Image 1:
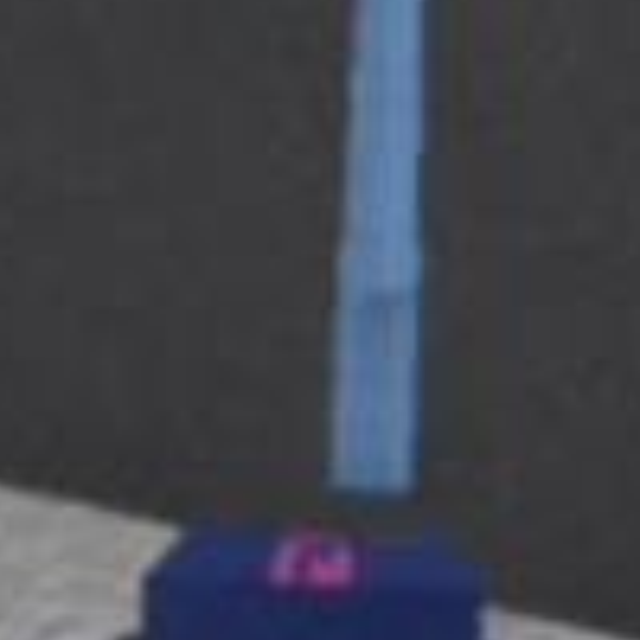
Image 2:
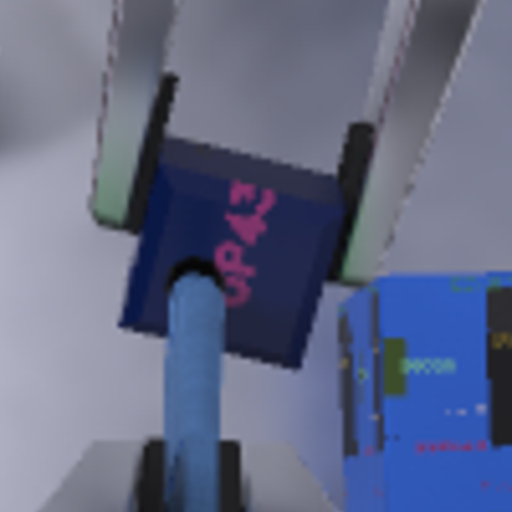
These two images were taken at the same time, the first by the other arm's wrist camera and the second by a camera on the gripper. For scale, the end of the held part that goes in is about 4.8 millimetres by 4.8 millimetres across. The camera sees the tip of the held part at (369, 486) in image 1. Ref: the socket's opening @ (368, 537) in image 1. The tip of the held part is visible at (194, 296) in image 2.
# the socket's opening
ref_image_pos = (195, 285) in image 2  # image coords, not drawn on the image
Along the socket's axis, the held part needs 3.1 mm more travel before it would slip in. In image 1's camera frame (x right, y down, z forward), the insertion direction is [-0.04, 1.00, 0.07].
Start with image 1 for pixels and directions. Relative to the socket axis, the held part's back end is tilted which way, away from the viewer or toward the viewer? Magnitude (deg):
0.1° toward
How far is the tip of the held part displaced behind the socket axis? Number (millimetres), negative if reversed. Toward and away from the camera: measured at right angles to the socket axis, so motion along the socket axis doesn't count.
+0.2
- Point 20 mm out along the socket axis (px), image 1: (380, 212)
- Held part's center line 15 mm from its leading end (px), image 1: (379, 243)
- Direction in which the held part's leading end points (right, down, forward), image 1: [-0.04, 1.00, 0.07]
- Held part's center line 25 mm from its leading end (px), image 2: (193, 377)
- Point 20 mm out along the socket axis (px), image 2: (194, 346)
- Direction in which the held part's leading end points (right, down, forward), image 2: [0.01, -0.32, 0.95]
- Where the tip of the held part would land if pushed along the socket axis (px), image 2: (195, 287)
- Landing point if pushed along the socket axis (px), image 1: (367, 536)
